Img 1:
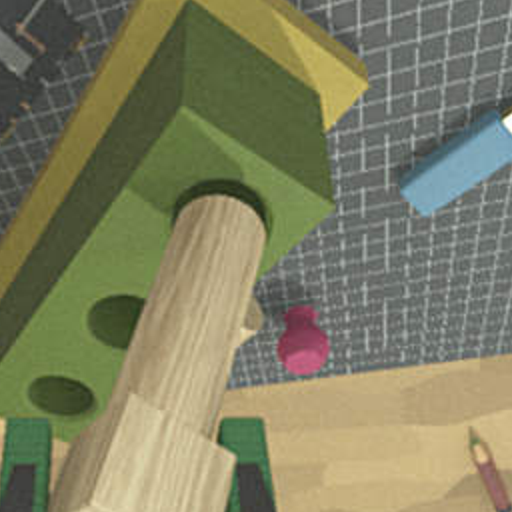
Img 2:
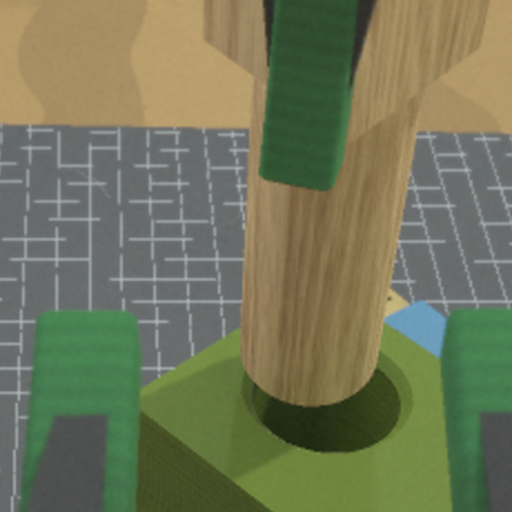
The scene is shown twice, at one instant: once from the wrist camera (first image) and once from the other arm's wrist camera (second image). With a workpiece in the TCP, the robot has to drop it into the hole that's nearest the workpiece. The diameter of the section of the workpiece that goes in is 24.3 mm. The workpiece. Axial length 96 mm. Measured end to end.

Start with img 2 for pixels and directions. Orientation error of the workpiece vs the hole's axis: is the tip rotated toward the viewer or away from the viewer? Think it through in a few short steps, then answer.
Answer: If it were straight, the workpiece would be seen about 48° from end-on
It's seen about 36° from end-on
Its rear end leans 48 - 36 = 12° toward the viewer, so its tip points away from the viewer
Answer: away

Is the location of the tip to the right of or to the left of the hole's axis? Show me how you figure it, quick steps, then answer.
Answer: Tip at (308, 348), hole at (327, 391)
Gap along the axis ≈ 9.1 mm
Pushed straight in, it lands at (304, 386)
Its miss has a component of 24.0 px to the left
Scale that way ≈ 5.57 px/mm
Offset = 24.0 / 5.57 = 4.3 mm
Answer: left

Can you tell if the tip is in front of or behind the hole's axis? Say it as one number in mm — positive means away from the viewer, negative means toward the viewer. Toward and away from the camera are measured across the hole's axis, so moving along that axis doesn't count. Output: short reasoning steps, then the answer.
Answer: Img 2: tip at (308, 348), hole at (327, 391)
Img 1: tip at (219, 234), hole at (217, 225)
Let g be the gap along the axis, d the offset away from img 2's camera, and s the offset to the right in img 2
s ≈ -4.3 mm
In img 2 it looks 7.0 mm out along the axis: 0.73 g + 0.68 d + 0.01 s = 7.0
In img 1 it looks 0.5 mm across the axis (right is positive): 1.0 d = 0.5
Solving: g = 9.2 mm, d = 0.5 mm
Answer: +0.5

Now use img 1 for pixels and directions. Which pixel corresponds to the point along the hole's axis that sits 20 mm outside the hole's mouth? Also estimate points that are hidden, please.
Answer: (217, 275)

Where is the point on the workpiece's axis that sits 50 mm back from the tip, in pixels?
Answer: (174, 375)

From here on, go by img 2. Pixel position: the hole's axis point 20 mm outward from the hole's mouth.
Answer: (339, 306)

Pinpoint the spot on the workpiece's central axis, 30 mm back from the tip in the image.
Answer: (321, 237)

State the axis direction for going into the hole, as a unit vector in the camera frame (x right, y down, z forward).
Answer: [-0.08, 0.72, 0.69]

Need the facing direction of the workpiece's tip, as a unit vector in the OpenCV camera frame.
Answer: [-0.05, 0.56, 0.83]

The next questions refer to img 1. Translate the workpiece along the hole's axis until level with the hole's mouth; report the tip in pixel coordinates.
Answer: (219, 212)

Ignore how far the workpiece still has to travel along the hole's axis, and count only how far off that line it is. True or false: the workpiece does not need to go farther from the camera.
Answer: False

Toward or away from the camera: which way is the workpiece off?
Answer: Toward the camera
